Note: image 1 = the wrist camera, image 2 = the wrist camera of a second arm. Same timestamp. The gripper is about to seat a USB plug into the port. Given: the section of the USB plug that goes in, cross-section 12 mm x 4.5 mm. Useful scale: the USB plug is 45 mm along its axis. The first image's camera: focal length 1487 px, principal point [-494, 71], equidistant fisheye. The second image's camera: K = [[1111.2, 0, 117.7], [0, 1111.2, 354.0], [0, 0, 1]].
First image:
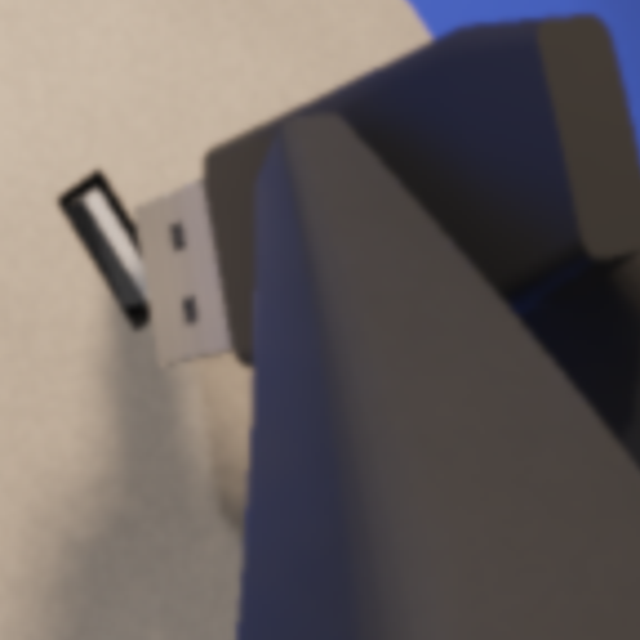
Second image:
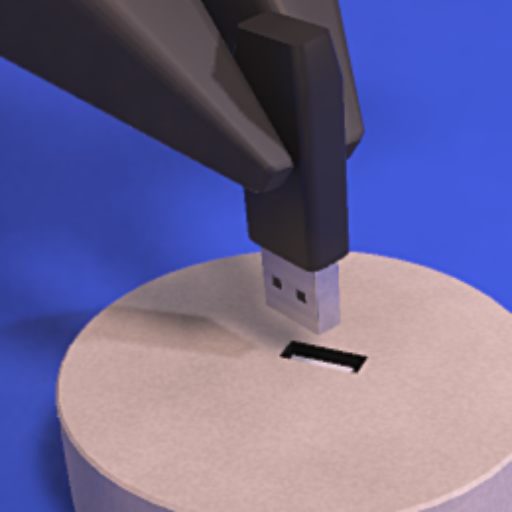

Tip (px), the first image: [169, 282]
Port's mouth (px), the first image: [118, 249]
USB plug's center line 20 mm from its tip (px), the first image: [326, 231]
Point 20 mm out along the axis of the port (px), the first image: [242, 204]
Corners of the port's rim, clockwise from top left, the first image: [53, 199], [99, 165], [180, 299], [135, 334]
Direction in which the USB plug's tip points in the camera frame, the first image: [-0.11, 0.28, 0.95]
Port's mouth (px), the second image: [323, 356]
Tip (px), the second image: [302, 314]
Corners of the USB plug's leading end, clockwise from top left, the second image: [265, 305], [287, 292], [341, 324], [319, 337]
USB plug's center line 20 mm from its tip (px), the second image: [294, 197]
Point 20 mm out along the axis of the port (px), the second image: [322, 239]
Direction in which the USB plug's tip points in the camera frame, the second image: [0.15, 0.79, 0.59]
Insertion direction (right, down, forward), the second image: [0.11, 0.83, 0.55]
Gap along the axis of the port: 6.3 mm
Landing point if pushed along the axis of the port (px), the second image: [303, 349]
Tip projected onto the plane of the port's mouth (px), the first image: [134, 292]

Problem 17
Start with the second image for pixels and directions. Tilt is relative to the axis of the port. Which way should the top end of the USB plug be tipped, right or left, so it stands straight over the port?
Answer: It should be tipped right.

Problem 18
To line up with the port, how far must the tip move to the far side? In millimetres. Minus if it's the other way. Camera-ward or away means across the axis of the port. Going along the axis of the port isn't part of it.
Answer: -2.1

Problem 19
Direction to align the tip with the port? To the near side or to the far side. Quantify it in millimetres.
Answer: 2.1 mm to the near side

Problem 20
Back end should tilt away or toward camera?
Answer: away

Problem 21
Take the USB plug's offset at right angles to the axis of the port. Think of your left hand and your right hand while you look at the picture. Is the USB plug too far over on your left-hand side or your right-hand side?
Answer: It's too far over on the left-hand side.

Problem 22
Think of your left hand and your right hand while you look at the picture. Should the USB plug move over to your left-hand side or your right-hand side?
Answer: It should move over to the right-hand side.

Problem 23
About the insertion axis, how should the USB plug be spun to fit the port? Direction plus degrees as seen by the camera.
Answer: CCW 25°

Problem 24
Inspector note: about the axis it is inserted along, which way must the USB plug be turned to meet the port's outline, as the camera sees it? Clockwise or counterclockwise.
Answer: counterclockwise

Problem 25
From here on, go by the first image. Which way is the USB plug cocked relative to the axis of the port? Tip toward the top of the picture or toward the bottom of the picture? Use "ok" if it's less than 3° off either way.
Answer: ok

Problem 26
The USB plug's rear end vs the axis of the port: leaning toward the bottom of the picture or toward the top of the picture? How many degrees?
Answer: 1° up
